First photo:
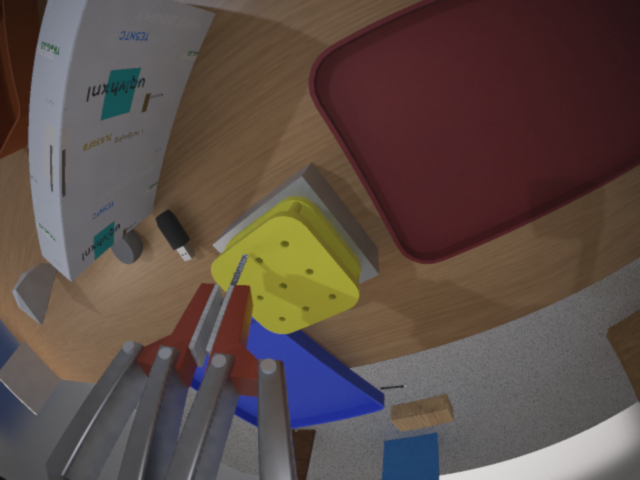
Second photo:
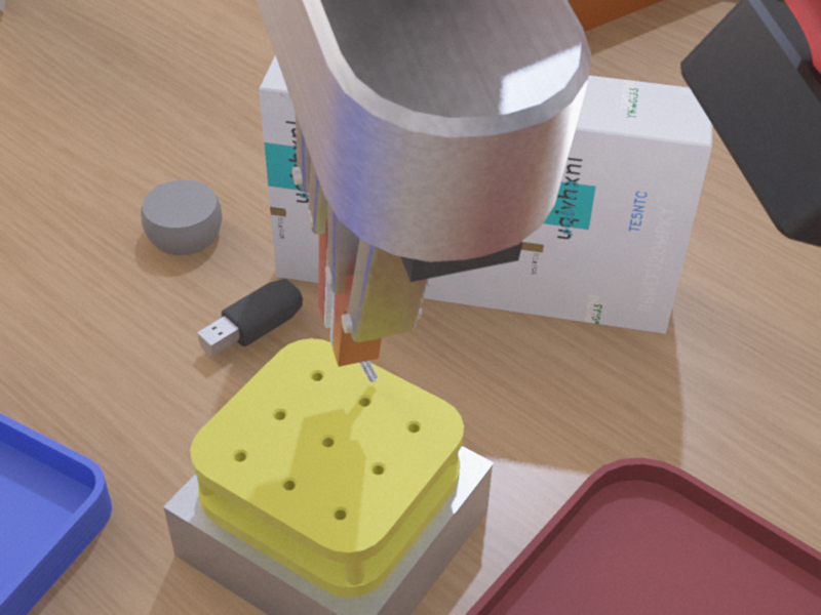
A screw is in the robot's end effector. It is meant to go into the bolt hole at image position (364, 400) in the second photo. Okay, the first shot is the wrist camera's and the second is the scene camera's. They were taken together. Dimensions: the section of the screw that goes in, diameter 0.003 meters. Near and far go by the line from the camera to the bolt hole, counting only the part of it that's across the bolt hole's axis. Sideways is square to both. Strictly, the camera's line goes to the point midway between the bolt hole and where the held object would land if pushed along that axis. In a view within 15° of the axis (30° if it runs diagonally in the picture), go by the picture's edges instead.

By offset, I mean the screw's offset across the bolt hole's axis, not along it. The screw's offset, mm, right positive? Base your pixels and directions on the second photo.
2.6 mm

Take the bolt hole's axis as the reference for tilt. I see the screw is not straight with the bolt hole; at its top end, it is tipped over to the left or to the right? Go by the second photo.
It is tipped to the left.

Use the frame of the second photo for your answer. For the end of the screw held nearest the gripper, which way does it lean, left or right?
left

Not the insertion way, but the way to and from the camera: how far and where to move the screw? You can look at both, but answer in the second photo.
6.3 mm closer to the camera
